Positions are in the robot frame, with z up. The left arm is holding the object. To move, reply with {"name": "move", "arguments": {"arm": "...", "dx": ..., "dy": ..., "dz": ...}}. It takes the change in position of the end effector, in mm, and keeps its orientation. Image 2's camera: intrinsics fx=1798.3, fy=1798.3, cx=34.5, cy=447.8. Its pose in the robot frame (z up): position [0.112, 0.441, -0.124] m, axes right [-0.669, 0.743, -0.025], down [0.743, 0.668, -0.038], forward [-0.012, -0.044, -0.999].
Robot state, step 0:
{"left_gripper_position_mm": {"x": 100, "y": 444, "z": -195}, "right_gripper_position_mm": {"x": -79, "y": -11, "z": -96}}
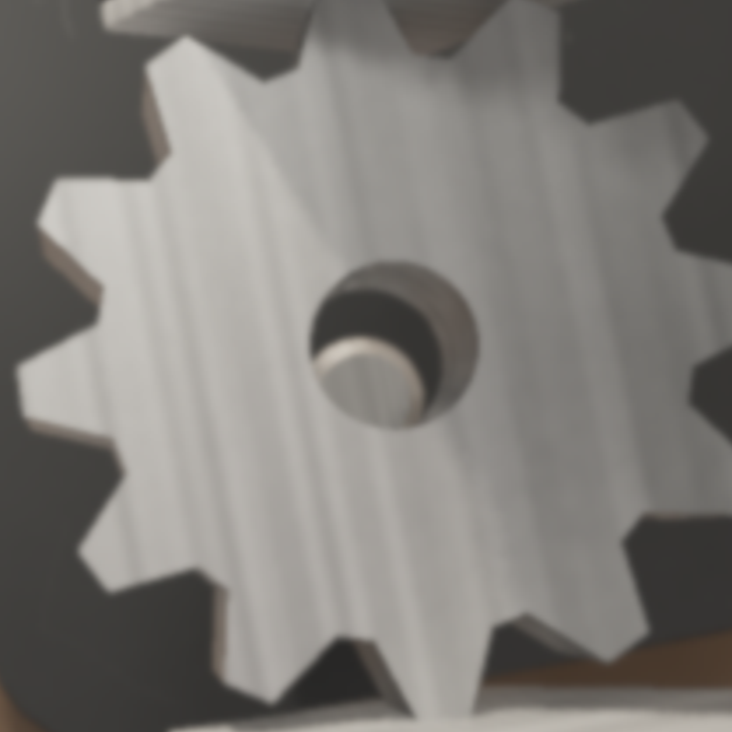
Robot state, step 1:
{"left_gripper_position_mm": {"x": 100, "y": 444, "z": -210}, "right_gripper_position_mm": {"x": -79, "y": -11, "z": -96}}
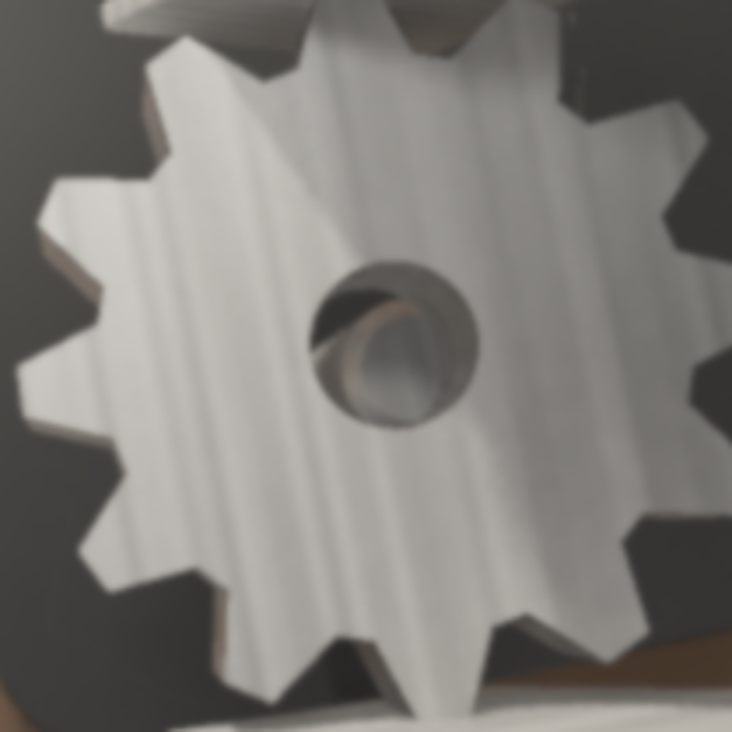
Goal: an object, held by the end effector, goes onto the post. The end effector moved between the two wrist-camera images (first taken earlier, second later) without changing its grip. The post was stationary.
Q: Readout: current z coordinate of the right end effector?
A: -96 mm
